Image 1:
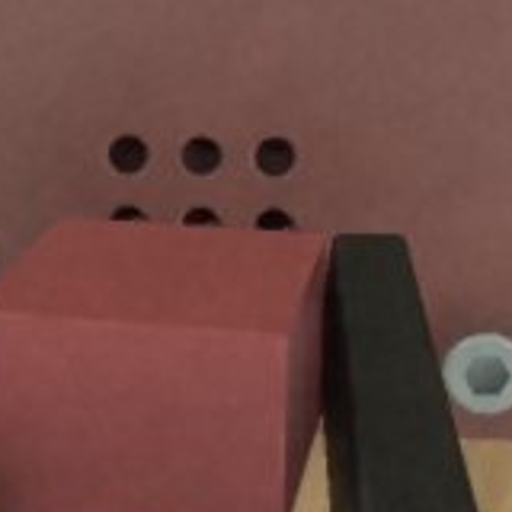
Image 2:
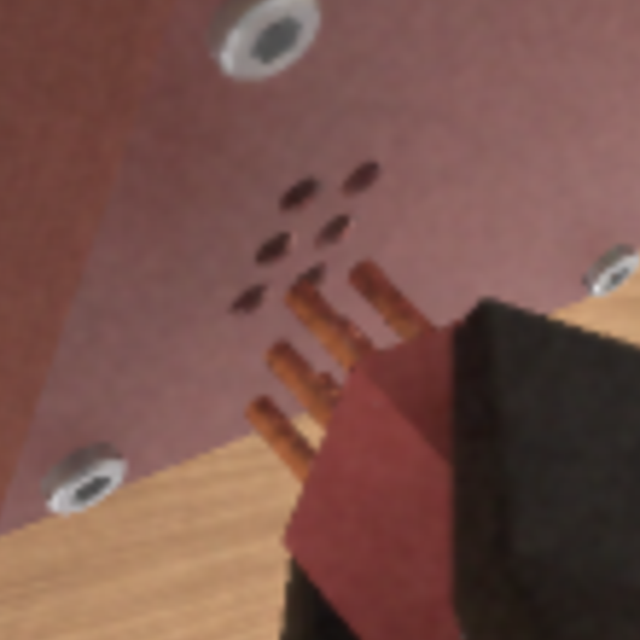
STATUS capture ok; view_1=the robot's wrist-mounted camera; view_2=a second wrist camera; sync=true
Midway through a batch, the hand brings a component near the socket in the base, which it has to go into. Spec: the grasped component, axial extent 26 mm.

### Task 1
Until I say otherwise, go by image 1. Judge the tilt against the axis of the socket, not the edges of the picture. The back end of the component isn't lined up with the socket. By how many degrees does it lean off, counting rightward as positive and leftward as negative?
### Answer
-6.9°

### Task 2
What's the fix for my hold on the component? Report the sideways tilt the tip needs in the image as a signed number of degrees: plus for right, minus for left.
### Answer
-6.9°

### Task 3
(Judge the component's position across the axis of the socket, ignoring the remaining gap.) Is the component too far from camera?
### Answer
Yes

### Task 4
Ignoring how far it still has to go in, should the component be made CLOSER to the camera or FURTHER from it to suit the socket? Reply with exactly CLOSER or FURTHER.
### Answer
CLOSER

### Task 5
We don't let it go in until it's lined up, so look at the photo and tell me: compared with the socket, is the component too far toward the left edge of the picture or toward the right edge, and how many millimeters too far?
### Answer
Toward the right edge, 2.2 mm

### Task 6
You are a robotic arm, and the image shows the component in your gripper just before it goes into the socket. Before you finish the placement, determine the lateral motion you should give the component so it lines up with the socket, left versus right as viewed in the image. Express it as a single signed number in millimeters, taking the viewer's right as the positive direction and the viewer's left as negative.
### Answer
-2.2 mm
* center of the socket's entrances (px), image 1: [200, 192]
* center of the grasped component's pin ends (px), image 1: [215, 273]
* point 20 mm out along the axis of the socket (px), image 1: [175, 286]
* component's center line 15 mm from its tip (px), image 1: [166, 354]
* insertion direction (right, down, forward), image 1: [0.10, -0.22, 0.97]
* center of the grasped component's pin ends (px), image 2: [307, 340]
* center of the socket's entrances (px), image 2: [306, 240]
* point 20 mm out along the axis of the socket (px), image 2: [488, 476]
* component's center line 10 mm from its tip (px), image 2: [406, 449]
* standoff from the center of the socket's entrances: 6.2 mm
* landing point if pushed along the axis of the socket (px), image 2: [254, 268]
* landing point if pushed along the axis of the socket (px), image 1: [220, 244]

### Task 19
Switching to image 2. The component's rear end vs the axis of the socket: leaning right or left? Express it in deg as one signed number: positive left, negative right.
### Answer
-4.6

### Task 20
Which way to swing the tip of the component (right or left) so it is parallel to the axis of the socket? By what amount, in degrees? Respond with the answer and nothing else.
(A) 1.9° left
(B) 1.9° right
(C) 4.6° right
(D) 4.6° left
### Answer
C
